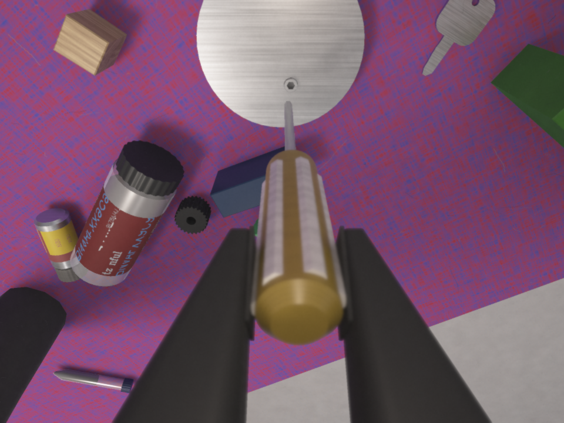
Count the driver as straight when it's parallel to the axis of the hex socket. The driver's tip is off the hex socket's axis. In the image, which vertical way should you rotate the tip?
Up
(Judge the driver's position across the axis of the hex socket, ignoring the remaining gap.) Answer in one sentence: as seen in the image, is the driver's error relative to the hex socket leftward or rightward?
Its error is leftward.
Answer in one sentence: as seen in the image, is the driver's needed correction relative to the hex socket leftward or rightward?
Its needed correction is rightward.
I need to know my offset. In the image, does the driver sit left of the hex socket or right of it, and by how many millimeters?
Left of it, 1.5 mm
